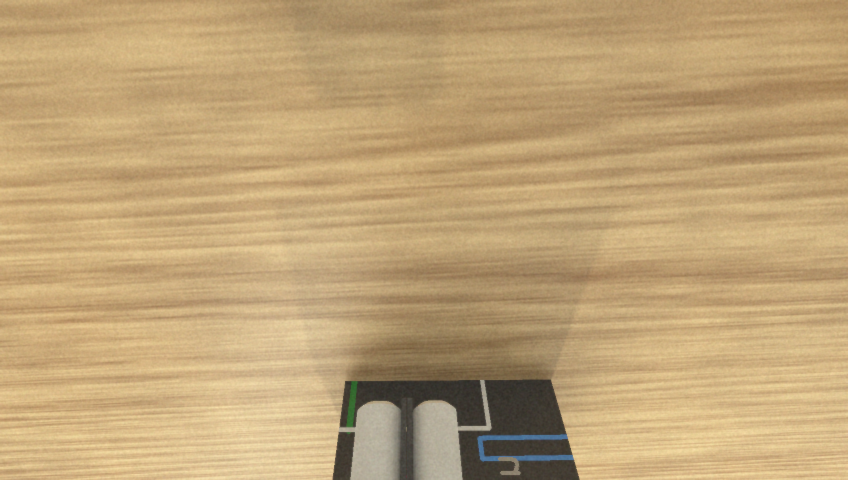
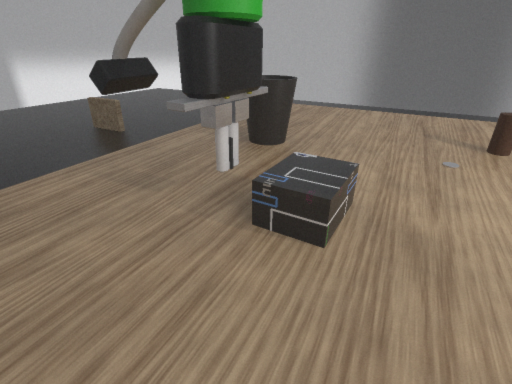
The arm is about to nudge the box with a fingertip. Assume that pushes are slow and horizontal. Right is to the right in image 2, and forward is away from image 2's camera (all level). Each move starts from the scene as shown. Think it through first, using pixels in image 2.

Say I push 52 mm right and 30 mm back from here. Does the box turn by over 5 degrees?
Center of mass: (307, 193)
Path: (228, 168) to (284, 181)
Looking along the push, its line passes 18 mm right of the center of mass.
Pushing on the right turns it counterclockwise.
Answer: Yes

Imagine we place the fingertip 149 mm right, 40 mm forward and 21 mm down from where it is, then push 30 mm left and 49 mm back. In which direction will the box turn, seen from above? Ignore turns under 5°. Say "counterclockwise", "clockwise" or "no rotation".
Center of mass: (307, 193)
Path: (364, 174) to (350, 193)
Looking along the push, its line passes 30 mm left of the center of mass.
Pushing on the left turns it clockwise.
Answer: clockwise

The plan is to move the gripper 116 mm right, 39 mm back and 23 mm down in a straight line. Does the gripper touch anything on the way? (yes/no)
Path of the gripper's tip: (228, 168) to (357, 210)
Height above the table: 36 mm to 13 mm
After 40 mm, a finger hits the box at (270, 182).
Answer: yes

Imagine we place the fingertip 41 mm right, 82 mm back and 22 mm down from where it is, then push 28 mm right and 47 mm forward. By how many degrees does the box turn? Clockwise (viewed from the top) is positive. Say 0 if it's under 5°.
Center of mass: (307, 193)
Path: (274, 236) to (302, 206)
Looking along the push, its line passes 1 mm right of the center of mass.
That leaves almost no lever to turn it.
Answer: 0

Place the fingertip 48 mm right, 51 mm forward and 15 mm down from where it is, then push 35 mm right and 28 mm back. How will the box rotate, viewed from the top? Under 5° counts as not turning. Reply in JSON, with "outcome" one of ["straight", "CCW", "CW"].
Center of mass: (307, 193)
Path: (273, 164) to (308, 174)
Looking along the push, its line passes 42 mm left of the center of mass.
Pushing on the left turns it clockwise.
Answer: {"outcome": "CW"}

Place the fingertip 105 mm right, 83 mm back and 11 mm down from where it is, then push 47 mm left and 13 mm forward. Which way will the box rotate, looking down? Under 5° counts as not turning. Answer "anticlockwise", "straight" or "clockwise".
Center of mass: (307, 193)
Path: (363, 225) to (297, 216)
Looking along the push, its line passes 50 mm left of the center of mass.
Pushing on the left turns it clockwise.
Answer: clockwise

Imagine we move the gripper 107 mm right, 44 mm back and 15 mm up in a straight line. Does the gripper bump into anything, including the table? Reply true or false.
Path of the gripper's tip: (228, 168) to (355, 172)
Height above the table: 36 mm to 50 mm
After 39 mm, a finger hits the box at (269, 170).
Answer: true
